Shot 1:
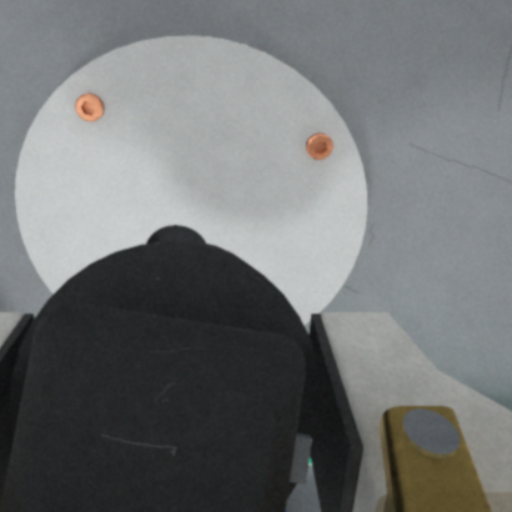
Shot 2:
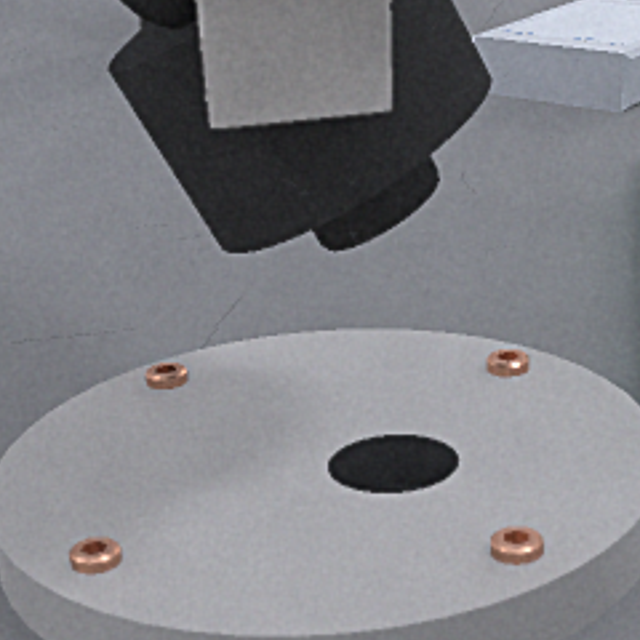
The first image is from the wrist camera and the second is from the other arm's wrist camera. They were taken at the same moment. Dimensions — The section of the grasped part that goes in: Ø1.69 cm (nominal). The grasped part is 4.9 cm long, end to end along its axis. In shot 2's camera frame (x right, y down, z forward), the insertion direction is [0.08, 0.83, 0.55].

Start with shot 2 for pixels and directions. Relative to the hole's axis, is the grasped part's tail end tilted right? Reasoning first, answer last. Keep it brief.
Tip at (381, 212)
10 mm back along its center line: (341, 141)
If it were straight, that would be at (377, 130)
The difference has a component of 37.2 px left
At about 8.33 px/mm, that's 37.2 / 8.33 = 4.5 mm
Its tail end leans asin(4.5 / 10) = 27° that way, so its tip points right
Answer: No
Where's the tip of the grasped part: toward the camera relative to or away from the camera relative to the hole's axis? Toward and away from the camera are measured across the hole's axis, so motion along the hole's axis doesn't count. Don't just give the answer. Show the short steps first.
Shot 2: tip at (381, 212), hole at (393, 462)
Shot 1: tip at (183, 336), hole at (176, 254)
Let g be the gap along the axis, d the offset away from shot 2's camera, and s the offset to the right in shot 2
s ≈ 0.2 mm
In shot 2 it looks 30.7 mm out along the axis: 0.9 g + 0.44 d = 30.7
In shot 1 it looks 5.0 mm across the axis (right is positive): 0.99 d + 0.14 s = 5.0
Solving: g = 31.7 mm, d = 5.0 mm
Answer: Away
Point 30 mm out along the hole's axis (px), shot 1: (160, 327)
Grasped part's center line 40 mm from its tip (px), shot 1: (160, 428)
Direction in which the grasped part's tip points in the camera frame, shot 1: [-0.04, 0.07, 1.00]
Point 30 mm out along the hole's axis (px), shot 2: (381, 240)
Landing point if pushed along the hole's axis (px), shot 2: (393, 446)
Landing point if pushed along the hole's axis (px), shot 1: (195, 256)
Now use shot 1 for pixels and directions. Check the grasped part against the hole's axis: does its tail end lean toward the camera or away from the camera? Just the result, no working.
Toward
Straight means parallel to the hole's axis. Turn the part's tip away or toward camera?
toward
